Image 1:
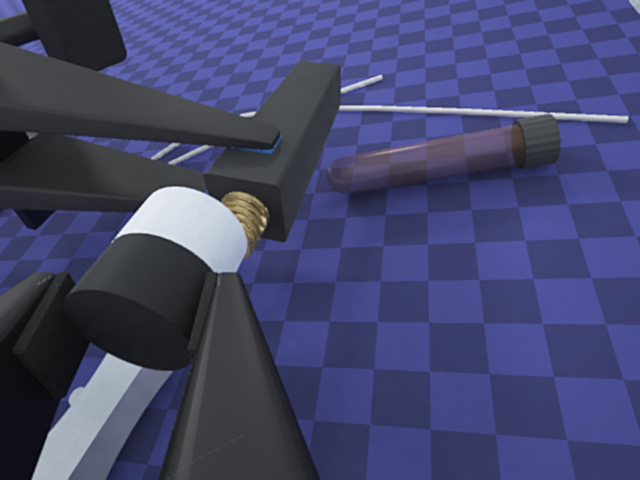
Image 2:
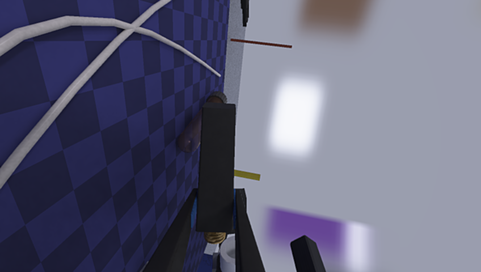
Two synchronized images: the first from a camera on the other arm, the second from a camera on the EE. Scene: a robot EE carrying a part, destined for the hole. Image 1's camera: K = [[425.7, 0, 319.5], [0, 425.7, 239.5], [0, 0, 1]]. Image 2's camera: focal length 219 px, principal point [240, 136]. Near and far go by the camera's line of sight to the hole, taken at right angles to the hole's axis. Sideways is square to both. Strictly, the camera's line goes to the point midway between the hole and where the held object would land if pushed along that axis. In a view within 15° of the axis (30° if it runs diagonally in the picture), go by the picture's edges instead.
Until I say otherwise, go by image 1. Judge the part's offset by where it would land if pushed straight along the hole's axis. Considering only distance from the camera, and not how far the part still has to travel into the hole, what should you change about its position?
Move it closer to the camera
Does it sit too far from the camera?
Yes.
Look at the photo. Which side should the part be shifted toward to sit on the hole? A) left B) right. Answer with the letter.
A
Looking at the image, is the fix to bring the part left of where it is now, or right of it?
The fix is to bring it left.
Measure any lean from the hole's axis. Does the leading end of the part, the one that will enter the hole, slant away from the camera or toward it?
away
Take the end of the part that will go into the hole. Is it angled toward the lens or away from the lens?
Away from the lens
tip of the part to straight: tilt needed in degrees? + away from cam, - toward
-5°
